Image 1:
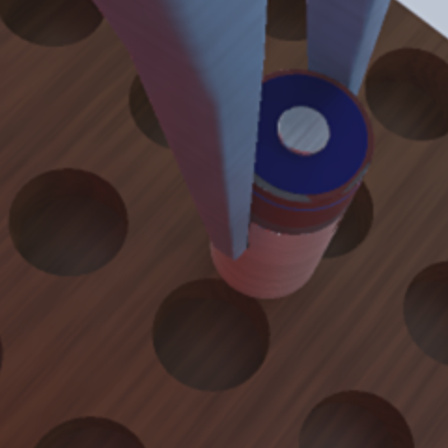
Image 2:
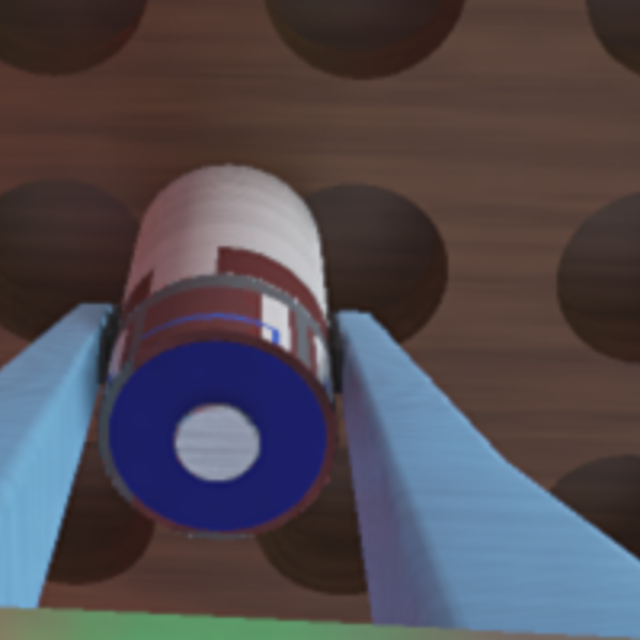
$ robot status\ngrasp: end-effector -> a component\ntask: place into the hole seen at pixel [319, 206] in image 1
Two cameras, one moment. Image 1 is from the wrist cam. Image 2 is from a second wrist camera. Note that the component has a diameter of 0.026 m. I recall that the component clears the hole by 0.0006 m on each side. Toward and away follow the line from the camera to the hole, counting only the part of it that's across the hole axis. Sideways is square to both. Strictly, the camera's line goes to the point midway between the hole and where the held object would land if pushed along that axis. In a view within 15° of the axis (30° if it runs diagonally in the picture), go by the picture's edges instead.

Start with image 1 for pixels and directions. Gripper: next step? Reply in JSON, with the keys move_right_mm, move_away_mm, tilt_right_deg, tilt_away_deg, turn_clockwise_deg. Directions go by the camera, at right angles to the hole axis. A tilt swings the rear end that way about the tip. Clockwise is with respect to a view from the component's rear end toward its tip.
{"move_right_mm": 8.7, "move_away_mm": 16.0, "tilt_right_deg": 0, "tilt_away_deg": 0, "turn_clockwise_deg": 0}
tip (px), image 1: x=264, y=247
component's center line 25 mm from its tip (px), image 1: x=280, y=199
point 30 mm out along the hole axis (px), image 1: x=349, y=141
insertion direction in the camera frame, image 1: [-0.13, 0.23, 0.96]
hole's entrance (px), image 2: x=352, y=272
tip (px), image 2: x=228, y=249
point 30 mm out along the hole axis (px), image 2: x=368, y=375
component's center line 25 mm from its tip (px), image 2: x=223, y=330
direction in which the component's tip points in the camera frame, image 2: [0.07, -0.33, 0.94]
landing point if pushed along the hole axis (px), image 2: x=228, y=246
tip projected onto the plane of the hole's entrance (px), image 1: x=264, y=249
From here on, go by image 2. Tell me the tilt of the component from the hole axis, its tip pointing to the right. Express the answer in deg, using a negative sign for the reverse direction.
0.0
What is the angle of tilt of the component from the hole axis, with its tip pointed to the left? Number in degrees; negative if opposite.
0.0
